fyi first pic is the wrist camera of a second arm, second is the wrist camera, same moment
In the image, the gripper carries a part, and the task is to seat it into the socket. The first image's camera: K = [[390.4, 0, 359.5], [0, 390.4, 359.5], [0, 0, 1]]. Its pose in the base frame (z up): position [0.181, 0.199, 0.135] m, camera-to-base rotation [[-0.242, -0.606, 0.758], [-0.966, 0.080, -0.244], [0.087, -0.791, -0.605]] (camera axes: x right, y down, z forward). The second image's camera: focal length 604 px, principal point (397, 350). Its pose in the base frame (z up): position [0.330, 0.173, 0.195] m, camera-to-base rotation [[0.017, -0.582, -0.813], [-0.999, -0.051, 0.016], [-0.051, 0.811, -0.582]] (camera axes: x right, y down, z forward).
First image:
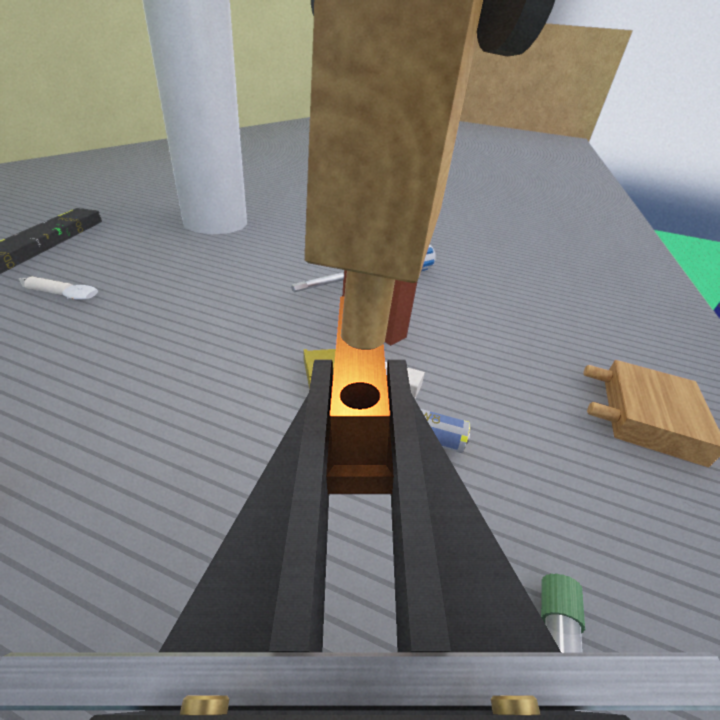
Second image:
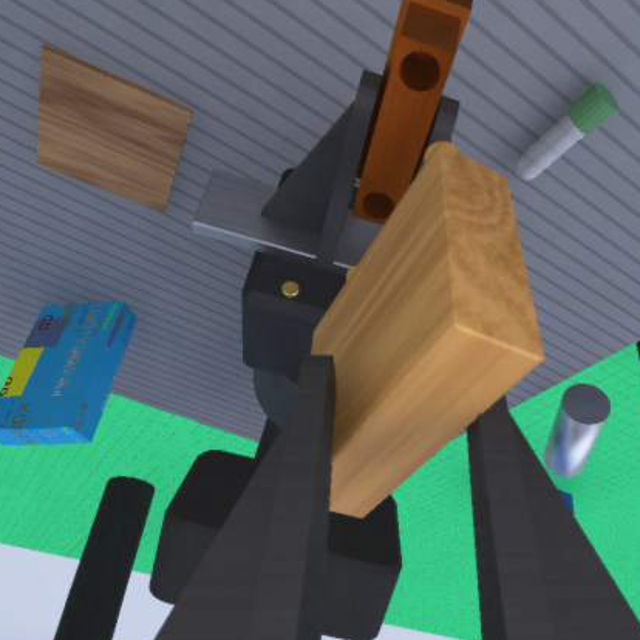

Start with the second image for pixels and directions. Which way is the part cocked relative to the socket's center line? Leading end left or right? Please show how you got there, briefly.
Leading end at (398, 220)
50 mm back along its center line: (398, 419)
If it were straight, that would be at (356, 428)
The difference has a component of 38.4 px right
At about 6.35 px/mm, that's 38.4 / 6.35 = 6.0 mm
Its rear end leans asin(6.0 / 50) = 7° that way, so its leading end points left
Final answer: left
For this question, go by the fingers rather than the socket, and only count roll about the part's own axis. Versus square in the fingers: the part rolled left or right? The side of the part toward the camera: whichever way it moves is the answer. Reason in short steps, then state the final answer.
Across its leading end, its midline runs from (384, 214) to (411, 226)
Square in the fingers, that would run from (382, 220) to (413, 220)
So it's rolled about 29° right
Final answer: right
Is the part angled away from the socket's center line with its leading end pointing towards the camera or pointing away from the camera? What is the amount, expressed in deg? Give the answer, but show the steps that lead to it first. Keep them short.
Leading end at (398, 220)
50 mm back along its center line: (398, 419)
If it were straight, that would be at (356, 428)
The difference has a component of 14.3 px towards the camera
At about 3.17 px/mm, that's 14.3 / 3.17 = 4.5 mm
Its rear end leans asin(4.5 / 50) = 5° that way, so its leading end points away from the camera
Final answer: away, 5 deg
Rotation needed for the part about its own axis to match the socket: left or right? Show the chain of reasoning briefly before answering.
Across its leading end, its midline runs from (384, 214) to (411, 226)
Matched to the socket, that would run from (383, 217) to (413, 223)
So it's rolled about 14° right
Final answer: left
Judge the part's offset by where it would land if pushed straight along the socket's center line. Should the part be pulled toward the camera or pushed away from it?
pulled
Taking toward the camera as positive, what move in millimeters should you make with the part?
7.1 mm
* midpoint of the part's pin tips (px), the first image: (382, 300)
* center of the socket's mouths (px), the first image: (360, 343)
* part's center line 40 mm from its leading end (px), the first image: (423, 30)
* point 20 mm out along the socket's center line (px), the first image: (360, 260)
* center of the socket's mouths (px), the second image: (396, 145)
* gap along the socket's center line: 14.8 mm
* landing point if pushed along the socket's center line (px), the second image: (407, 176)
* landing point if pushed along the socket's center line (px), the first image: (380, 361)
